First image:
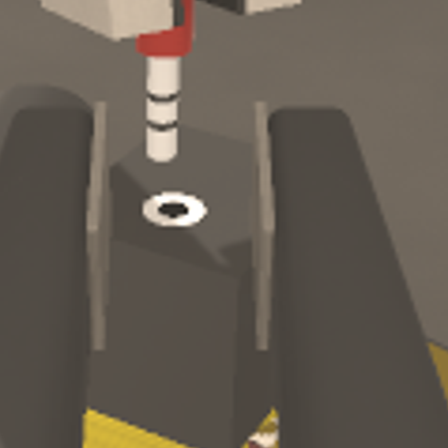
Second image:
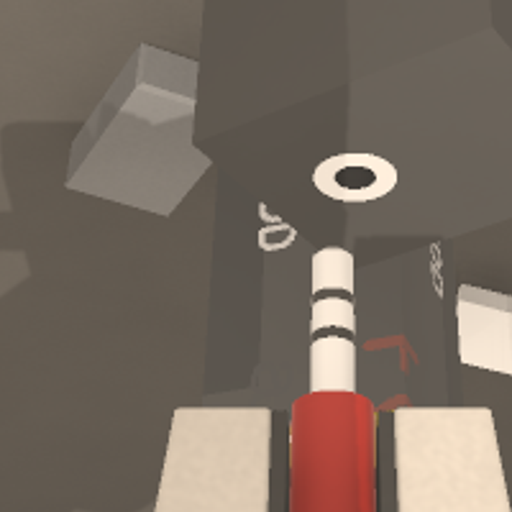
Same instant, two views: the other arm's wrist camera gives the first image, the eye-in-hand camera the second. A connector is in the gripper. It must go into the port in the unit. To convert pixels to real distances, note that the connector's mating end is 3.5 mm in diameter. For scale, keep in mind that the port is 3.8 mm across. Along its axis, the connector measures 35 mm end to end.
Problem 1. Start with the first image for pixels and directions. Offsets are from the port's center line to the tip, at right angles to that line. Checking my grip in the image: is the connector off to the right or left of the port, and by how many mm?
Left, 1.6 mm

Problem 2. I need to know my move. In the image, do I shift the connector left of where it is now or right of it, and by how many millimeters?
Right of it, 1.6 mm

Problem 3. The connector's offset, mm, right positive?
-1.6 mm

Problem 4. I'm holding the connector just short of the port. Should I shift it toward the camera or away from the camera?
I should shift it away from the camera.

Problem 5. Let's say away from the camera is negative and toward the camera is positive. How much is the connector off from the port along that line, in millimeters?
+1.2 mm

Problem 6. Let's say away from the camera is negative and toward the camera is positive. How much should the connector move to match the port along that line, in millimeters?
-1.2 mm
